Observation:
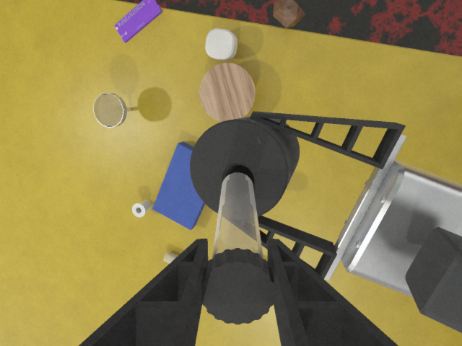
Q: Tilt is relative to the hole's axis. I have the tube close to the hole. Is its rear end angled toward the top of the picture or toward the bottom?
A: Bottom
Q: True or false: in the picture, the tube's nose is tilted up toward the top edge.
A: True
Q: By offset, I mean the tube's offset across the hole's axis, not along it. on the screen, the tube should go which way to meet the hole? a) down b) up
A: b
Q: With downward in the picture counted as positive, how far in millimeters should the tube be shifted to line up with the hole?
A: -2 mm
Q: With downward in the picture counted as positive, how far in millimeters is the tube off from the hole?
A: +2 mm
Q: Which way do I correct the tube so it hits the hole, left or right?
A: left
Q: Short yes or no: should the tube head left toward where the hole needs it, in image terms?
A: Yes
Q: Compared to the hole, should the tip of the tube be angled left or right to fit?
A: Right.
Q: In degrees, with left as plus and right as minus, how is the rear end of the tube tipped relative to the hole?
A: -15°
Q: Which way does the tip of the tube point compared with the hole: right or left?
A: Left
